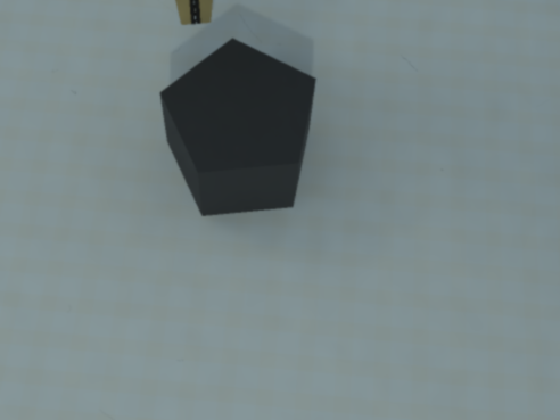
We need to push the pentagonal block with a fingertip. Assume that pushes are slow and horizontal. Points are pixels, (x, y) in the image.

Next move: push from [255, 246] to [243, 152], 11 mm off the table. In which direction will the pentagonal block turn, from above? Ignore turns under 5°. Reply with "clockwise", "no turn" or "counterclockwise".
no turn

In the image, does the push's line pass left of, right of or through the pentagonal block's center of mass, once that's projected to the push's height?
Through it

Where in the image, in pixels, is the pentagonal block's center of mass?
[241, 132]

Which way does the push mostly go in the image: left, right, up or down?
up
